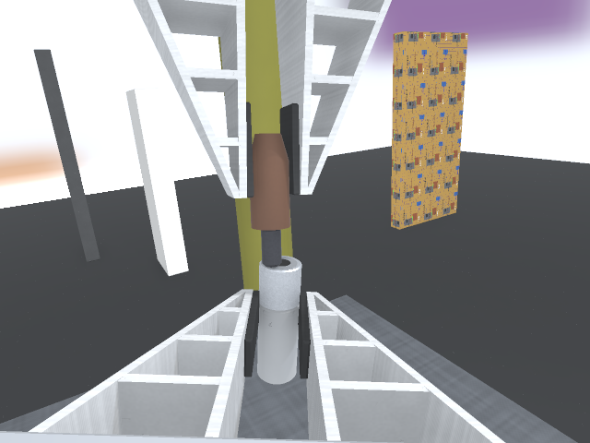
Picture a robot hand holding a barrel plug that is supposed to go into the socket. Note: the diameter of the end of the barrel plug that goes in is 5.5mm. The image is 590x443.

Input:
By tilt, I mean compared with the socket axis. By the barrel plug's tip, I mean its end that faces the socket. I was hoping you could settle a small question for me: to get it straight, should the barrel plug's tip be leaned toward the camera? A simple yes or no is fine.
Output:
No
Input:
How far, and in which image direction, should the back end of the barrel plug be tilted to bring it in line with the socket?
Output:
3° to the right
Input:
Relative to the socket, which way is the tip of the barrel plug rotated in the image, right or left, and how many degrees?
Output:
Right, 3 degrees
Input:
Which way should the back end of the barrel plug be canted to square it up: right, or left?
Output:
It should be canted right.
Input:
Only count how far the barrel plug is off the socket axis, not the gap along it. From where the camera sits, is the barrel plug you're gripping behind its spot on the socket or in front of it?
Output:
In front
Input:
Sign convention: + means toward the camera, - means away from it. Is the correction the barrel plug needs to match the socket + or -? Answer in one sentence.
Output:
The correction is -.
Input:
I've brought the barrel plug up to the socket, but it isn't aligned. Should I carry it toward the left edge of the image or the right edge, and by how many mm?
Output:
The right edge, 2.4 mm
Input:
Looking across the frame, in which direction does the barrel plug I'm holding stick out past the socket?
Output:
To the left.
